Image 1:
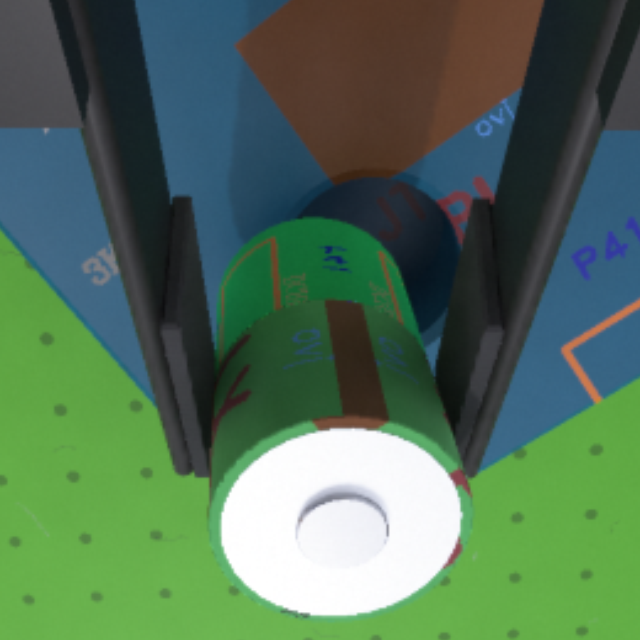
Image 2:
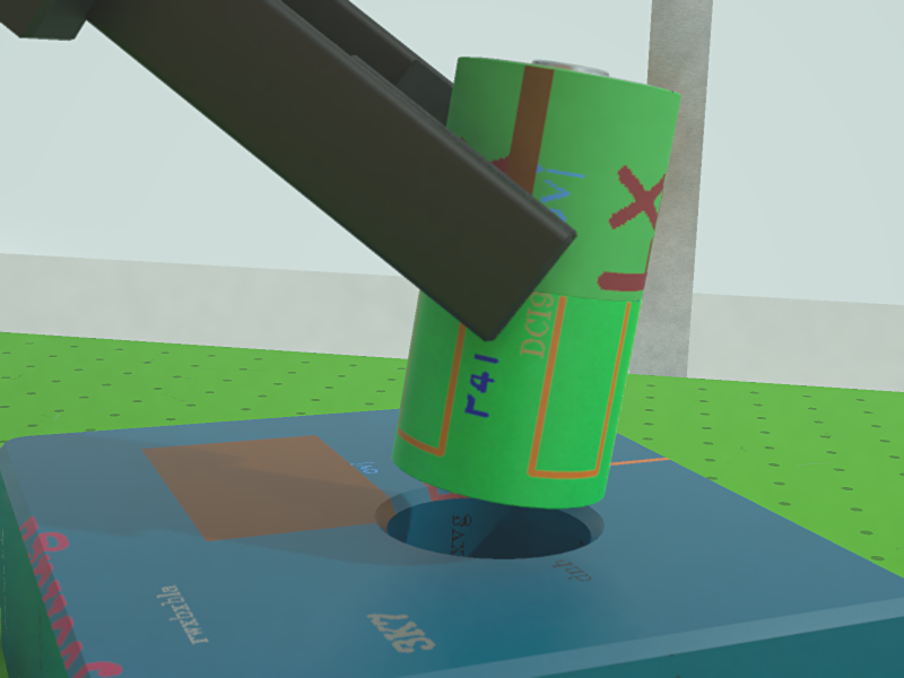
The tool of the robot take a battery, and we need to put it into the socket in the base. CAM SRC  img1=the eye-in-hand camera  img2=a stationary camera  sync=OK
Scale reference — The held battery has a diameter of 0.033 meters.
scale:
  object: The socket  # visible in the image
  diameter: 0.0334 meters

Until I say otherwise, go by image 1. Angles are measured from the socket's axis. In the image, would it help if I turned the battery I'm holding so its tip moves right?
Yes
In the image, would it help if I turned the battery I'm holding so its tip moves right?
Yes
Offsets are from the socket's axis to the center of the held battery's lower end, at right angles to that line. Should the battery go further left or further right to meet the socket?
right
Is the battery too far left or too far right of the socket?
left
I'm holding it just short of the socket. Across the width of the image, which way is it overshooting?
To the left.
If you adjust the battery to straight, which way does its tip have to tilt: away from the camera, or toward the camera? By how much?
Away from the camera, 7 degrees
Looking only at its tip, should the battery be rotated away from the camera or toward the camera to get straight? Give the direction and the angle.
Away from the camera, 7°
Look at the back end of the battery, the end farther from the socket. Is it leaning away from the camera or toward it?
Away
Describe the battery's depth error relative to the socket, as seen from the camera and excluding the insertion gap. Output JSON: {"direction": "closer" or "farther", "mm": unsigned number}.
{"direction": "farther", "mm": 2.0}
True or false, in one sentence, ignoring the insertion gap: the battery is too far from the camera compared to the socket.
True, it is too far from the camera.
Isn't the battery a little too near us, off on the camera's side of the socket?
No
